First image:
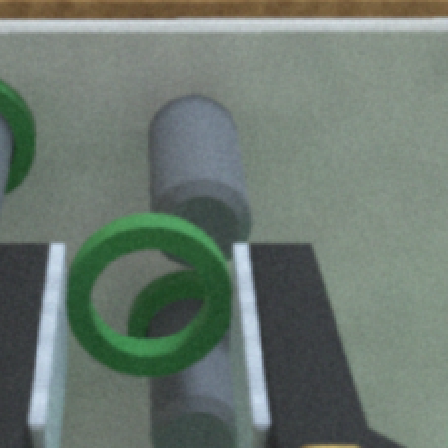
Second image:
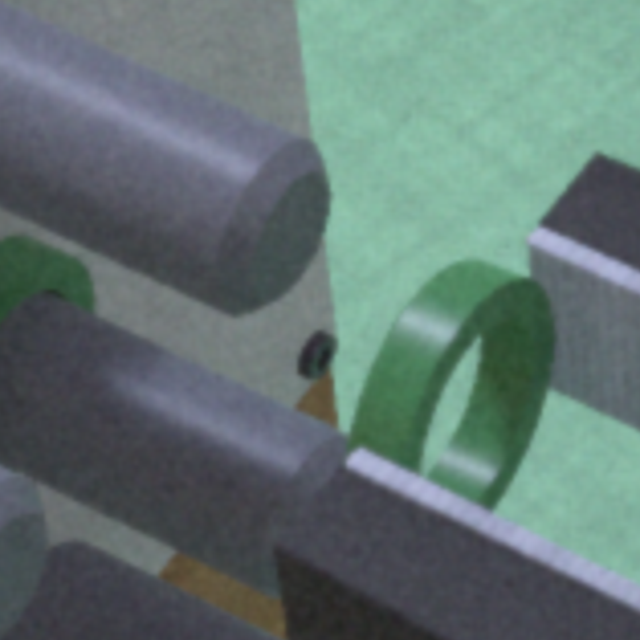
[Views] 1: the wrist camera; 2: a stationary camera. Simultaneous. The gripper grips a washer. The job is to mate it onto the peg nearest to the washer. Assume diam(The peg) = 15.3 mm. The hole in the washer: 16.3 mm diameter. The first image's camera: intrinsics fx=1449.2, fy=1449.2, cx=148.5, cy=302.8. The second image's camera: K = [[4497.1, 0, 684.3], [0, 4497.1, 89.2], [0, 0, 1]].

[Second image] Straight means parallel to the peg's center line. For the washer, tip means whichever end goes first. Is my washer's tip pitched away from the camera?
Yes.
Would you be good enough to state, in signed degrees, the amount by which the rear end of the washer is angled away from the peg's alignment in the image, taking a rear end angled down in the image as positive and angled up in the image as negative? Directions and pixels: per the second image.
-3°
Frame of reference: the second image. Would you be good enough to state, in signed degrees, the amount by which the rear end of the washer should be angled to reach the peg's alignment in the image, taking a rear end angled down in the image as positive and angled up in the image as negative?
+3°
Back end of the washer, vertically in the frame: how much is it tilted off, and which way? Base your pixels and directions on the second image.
3°, up
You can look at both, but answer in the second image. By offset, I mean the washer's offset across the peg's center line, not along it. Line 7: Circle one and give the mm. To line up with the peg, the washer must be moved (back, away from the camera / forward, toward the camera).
Back, away from the camera, 4.3 mm
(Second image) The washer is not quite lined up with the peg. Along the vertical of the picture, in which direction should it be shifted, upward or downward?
Upward
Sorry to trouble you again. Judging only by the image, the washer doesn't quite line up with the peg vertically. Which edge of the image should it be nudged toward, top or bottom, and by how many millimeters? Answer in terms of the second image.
Top, 6.9 mm
